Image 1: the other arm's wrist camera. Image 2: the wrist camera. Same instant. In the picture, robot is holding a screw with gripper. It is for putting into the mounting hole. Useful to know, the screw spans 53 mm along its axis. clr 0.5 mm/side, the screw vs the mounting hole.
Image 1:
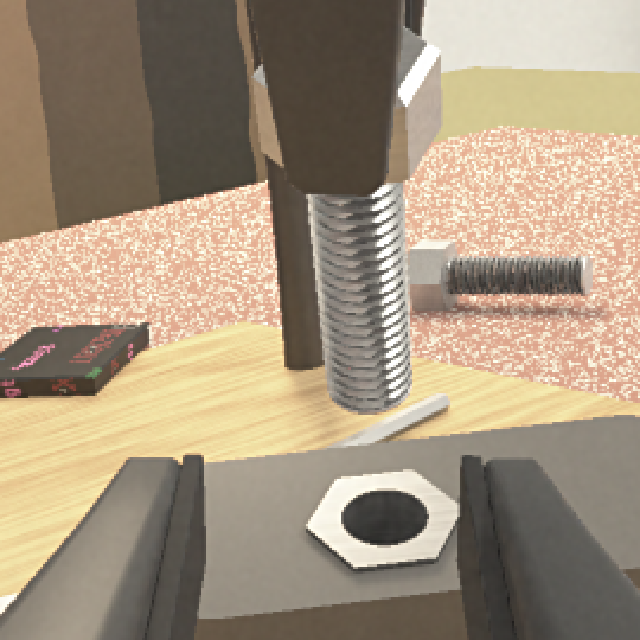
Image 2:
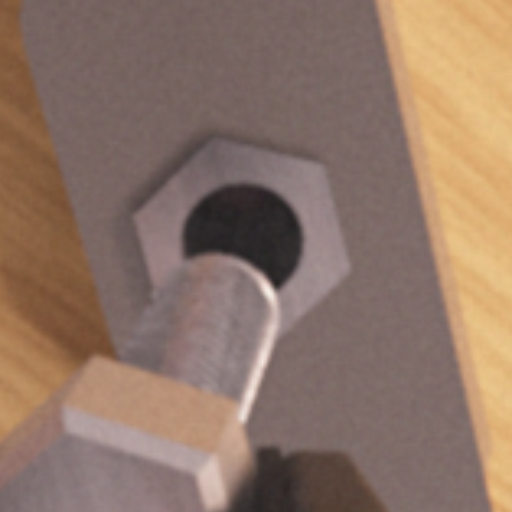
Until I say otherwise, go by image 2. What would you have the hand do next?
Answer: Tilt the screw's tail end 9 degrees to the right, pivoting on its tip. Move the screw 3 mm to the right and 1 mm away from the viewer. Then guide it straight in.
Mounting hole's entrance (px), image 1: (384,517)
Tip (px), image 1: (369,386)
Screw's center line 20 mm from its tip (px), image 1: (361,275)
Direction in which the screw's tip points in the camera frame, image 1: [0.08, 0.65, 0.76]
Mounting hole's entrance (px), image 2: (242,243)
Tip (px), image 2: (216,314)
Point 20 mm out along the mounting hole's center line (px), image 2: (245,305)
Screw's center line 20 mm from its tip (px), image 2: (180,389)
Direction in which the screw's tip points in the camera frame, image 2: [0.21, -0.41, 0.89]
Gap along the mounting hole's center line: 26 mm
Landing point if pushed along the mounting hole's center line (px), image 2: (214,233)
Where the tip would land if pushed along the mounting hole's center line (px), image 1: (374,529)
